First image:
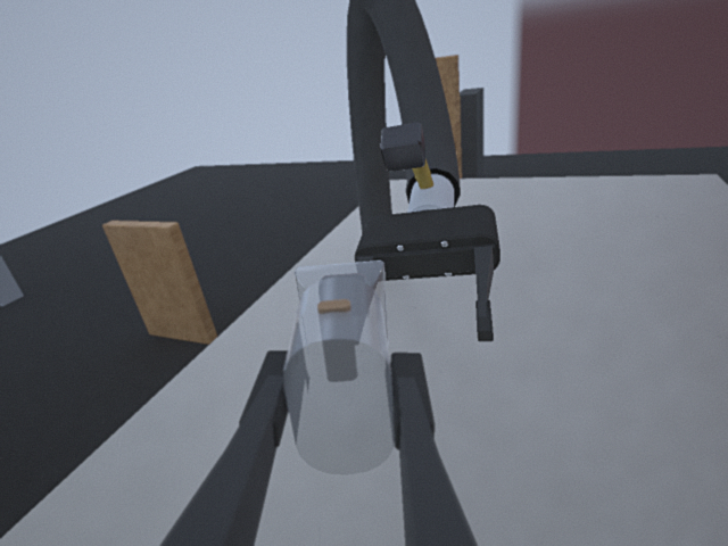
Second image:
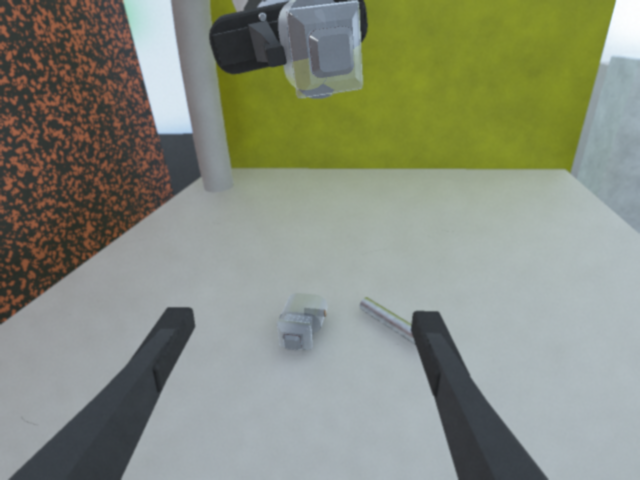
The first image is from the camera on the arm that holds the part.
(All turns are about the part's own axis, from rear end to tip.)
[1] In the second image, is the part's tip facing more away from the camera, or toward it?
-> toward
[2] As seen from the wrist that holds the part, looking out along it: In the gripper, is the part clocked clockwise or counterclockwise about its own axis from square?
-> counterclockwise
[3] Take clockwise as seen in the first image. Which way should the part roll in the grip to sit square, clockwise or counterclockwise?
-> clockwise
